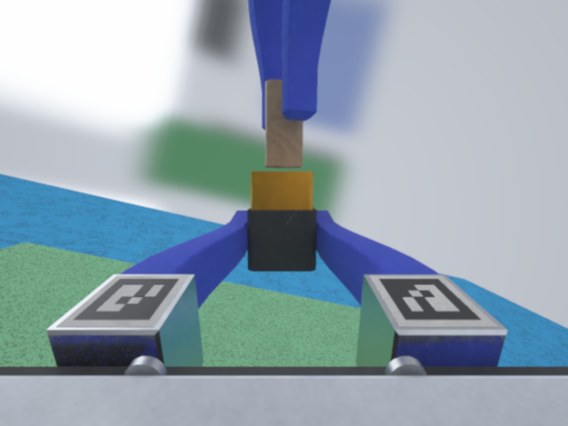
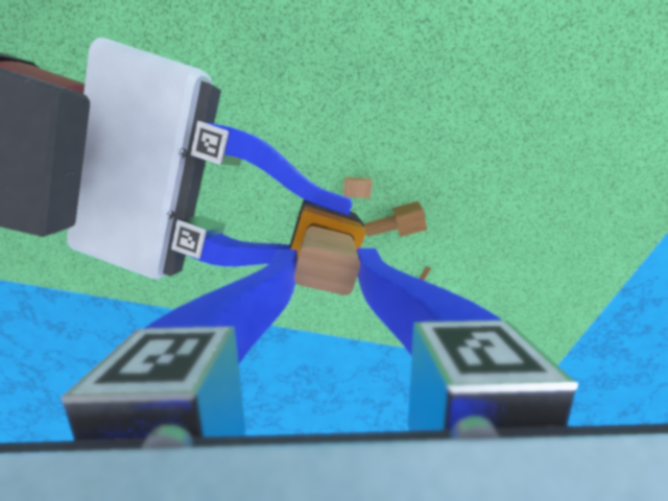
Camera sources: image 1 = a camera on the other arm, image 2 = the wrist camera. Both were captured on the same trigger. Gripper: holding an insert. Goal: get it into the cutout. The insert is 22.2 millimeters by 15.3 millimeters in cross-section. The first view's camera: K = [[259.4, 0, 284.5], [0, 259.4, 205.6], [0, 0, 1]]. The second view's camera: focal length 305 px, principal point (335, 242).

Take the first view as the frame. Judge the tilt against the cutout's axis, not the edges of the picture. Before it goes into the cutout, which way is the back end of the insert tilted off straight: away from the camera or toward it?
The back end is tilted 2° toward the camera.
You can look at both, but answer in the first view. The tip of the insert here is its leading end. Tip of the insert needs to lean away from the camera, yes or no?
No
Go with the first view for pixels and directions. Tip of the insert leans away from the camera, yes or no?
Yes
